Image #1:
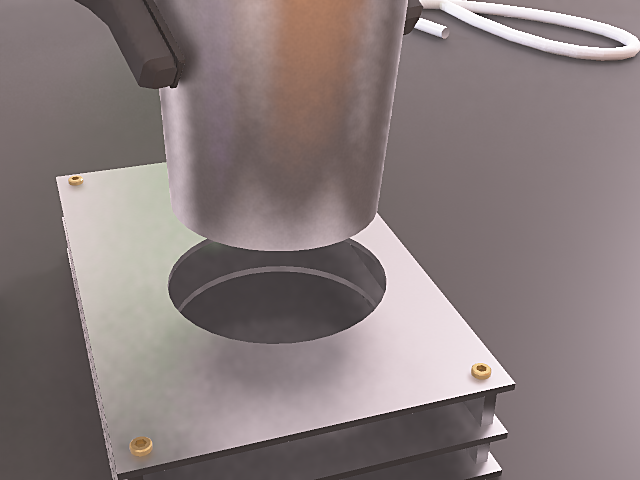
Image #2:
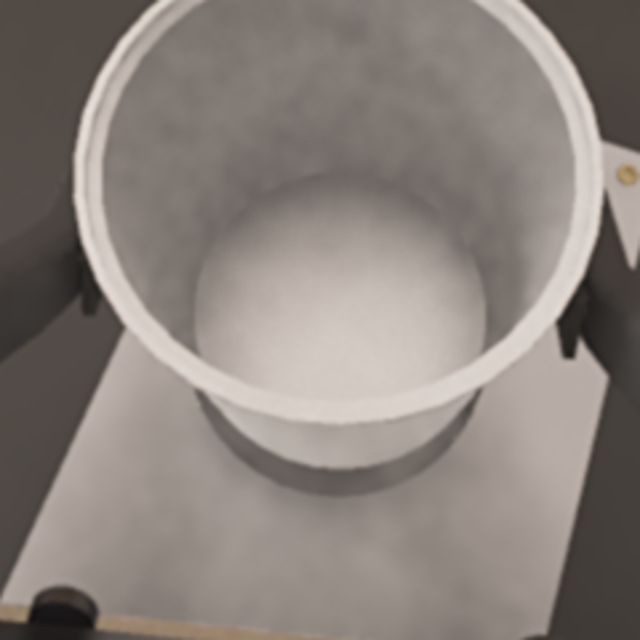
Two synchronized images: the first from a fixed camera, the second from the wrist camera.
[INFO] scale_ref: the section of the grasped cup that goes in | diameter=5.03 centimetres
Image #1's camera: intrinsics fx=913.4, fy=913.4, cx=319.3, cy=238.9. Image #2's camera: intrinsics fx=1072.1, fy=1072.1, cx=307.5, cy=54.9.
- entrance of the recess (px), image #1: (277, 277)
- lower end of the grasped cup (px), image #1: (275, 199)
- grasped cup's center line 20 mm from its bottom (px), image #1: (276, 122)
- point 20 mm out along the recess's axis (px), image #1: (276, 209)
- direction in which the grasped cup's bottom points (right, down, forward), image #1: [-0.04, 0.87, 0.49]
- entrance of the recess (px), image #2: (337, 335)
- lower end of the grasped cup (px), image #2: (339, 308)
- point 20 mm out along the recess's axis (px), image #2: (341, 306)
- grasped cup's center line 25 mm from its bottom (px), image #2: (338, 260)
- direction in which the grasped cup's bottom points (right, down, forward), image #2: [0.03, 0.49, 0.87]
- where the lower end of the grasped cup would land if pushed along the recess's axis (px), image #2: (335, 341)
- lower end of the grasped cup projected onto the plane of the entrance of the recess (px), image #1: (276, 275)
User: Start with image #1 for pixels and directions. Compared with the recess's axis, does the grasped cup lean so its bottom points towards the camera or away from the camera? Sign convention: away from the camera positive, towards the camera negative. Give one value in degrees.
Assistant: -1
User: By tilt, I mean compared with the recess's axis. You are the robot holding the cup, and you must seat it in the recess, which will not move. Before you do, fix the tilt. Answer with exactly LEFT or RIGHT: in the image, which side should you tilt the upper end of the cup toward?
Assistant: LEFT
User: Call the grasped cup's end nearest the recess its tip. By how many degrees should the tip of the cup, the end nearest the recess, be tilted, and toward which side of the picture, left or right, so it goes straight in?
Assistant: 2° to the right
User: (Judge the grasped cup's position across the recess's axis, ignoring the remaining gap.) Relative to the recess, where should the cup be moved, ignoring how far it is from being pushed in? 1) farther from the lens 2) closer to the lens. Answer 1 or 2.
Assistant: 2
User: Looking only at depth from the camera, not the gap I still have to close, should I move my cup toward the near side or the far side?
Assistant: Toward the near side.
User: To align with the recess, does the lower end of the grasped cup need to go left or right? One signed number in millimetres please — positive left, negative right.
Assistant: 0
